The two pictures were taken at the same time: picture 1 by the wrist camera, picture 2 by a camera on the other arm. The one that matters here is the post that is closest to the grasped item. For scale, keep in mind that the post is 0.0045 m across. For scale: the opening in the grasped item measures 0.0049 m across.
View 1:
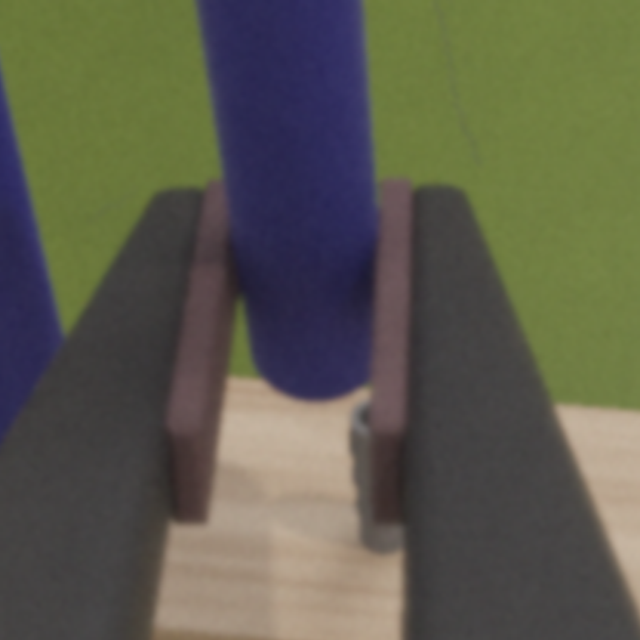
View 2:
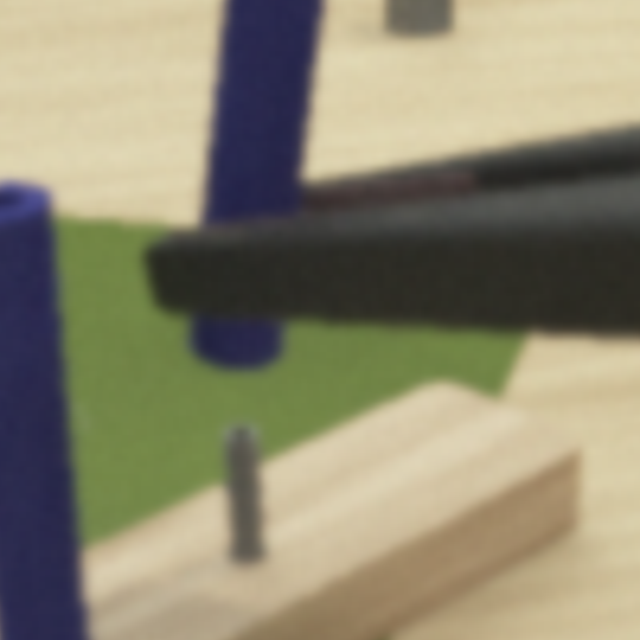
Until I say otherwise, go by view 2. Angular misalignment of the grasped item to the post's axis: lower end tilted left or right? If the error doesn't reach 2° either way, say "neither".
left

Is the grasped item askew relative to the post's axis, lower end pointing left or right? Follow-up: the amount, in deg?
left, 8°

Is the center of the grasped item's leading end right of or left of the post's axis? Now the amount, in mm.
0 mm

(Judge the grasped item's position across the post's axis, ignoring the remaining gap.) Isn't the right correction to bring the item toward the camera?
No

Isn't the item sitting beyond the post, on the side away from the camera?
No

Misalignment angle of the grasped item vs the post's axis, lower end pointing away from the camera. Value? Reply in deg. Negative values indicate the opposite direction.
4
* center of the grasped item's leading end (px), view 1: [318, 344]
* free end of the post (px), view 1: [372, 416]
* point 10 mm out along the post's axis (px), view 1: [362, 333]
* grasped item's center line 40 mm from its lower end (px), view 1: [280, 10]
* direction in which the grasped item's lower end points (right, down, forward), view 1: [0.07, 0.62, 0.78]
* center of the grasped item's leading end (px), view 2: [235, 348]
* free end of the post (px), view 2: [241, 432]
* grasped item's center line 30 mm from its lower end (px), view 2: [264, 86]
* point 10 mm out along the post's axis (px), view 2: [237, 349]
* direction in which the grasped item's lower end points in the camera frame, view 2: [-0.19, 0.84, 0.51]
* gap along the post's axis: 12 mm
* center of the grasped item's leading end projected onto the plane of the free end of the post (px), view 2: [240, 449]
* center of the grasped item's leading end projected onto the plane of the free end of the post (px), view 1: [331, 442]

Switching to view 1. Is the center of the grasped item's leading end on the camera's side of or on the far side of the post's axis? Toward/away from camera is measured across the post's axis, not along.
camera's side
